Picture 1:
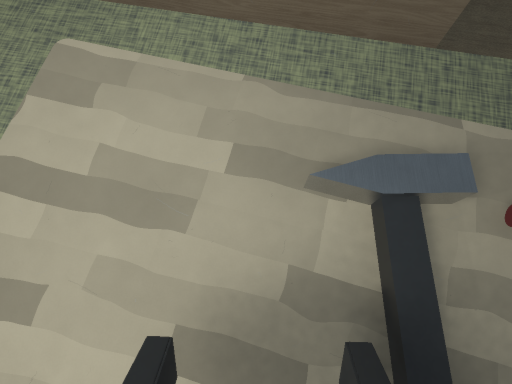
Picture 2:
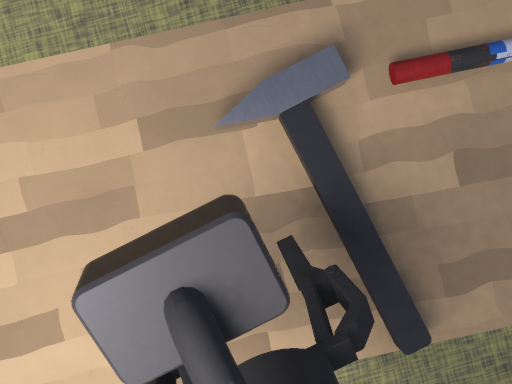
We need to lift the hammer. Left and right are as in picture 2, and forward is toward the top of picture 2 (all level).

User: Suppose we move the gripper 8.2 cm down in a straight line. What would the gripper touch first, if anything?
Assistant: The table
